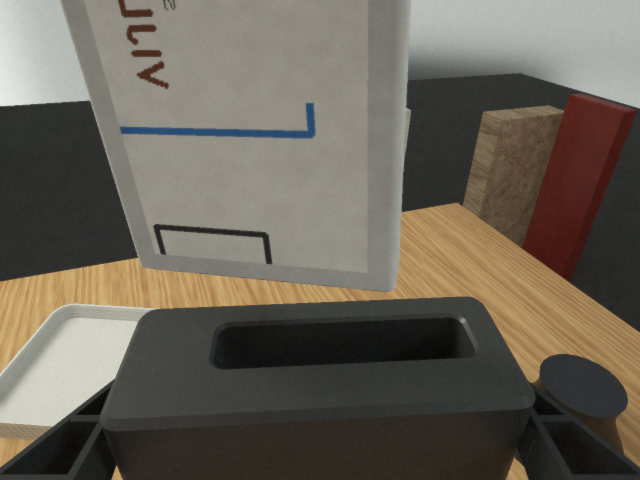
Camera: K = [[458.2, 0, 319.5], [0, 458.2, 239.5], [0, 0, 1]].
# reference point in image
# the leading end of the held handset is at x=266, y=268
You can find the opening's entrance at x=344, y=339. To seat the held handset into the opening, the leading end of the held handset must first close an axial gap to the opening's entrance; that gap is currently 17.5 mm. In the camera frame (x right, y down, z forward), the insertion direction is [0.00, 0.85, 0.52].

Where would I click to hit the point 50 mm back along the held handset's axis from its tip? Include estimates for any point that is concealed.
x=232, y=15
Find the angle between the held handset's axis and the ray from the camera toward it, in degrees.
56 degrees
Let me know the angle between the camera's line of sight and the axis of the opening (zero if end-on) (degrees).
46 degrees
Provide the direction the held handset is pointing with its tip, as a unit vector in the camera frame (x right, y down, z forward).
[0.05, 0.86, 0.52]
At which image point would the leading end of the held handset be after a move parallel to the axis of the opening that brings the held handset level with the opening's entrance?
x=271, y=328
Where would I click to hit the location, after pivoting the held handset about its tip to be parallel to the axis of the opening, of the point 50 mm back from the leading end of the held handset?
x=248, y=14
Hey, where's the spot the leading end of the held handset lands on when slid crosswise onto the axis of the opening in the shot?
x=346, y=277
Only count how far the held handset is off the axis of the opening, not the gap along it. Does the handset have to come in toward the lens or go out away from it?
in
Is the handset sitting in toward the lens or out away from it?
out
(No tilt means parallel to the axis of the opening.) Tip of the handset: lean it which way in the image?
Left
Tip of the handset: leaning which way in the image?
Right
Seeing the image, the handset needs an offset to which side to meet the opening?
The right
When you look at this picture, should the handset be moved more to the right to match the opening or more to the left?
right
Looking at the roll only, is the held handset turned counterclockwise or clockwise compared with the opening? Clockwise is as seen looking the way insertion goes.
Clockwise
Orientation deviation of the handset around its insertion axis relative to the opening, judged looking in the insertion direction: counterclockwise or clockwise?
clockwise
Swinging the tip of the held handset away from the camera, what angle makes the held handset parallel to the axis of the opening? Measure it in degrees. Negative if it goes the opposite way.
0
